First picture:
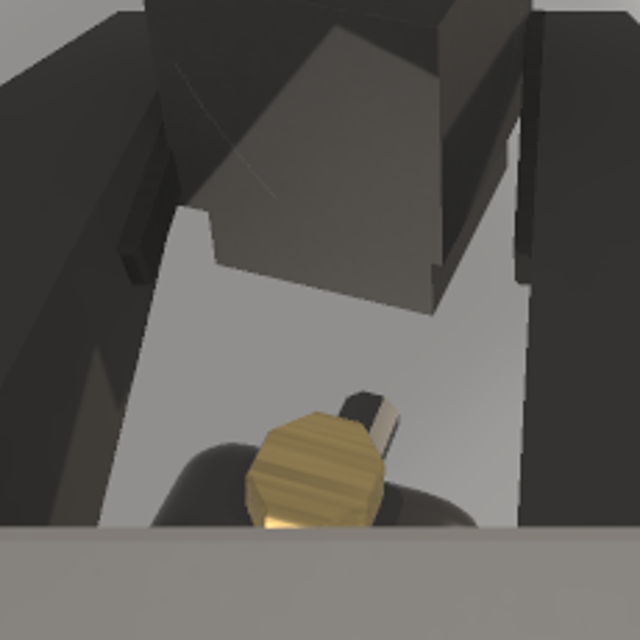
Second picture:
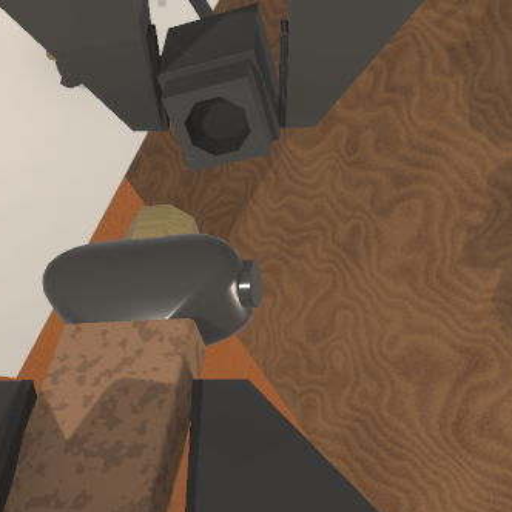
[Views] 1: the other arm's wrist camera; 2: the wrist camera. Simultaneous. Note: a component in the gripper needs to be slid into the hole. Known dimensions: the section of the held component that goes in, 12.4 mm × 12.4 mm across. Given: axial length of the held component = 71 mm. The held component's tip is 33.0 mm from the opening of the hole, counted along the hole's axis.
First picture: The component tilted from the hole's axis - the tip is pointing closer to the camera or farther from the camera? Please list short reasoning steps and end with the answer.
Tip at (316, 465)
10 mm back along its center line: (315, 526)
If it were straight, that would be at (323, 528)
The difference has a component of 3.6 px farther from the camera
At about 8.67 px/mm, that's 3.6 / 8.67 = 0.4 mm
Its back end leans asin(0.4 / 10) = 2° that way, so its tip points closer to the camera
=> Closer

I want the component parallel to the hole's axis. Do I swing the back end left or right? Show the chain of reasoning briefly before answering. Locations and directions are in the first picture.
Tip at (316, 465)
10 mm back along its center line: (315, 526)
If it were straight, that would be at (323, 528)
The difference has a component of 7.8 px left
At about 10.1 px/mm, that's 7.8 / 10.1 = 0.8 mm
Its back end leans asin(0.8 / 10) = 5° that way, so its tip points right
=> Right

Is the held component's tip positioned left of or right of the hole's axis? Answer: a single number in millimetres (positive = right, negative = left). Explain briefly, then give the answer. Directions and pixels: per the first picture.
Tip at (316, 465), hole at (369, 213)
Gap along the axis ≈ 33.0 mm
Pushed straight in, it lands at (289, 211)
Its miss has a component of 79.6 px left
Scale that way ≈ 12.14 px/mm
Offset = 79.6 / 12.14 = 6.6 mm
=> -6.6
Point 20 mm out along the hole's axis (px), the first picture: (379, 375)
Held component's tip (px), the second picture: (167, 230)
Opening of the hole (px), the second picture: (217, 127)
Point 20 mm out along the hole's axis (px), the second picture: (209, 186)
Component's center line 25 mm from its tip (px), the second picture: (135, 335)
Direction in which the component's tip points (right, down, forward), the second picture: [0.15, -0.80, 0.58]
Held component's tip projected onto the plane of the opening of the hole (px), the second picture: (186, 126)

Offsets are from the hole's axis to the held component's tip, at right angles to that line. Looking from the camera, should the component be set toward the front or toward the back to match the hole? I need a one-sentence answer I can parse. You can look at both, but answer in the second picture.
It should be set toward the front.

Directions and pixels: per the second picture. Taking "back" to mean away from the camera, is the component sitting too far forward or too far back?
too far back

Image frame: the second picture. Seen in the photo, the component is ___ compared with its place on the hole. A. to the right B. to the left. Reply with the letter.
B
